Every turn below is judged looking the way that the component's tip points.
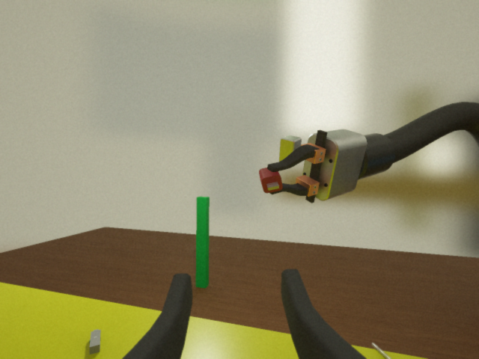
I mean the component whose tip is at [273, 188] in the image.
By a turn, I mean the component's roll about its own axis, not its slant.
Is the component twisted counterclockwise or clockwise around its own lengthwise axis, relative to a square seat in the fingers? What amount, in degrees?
14 degrees clockwise
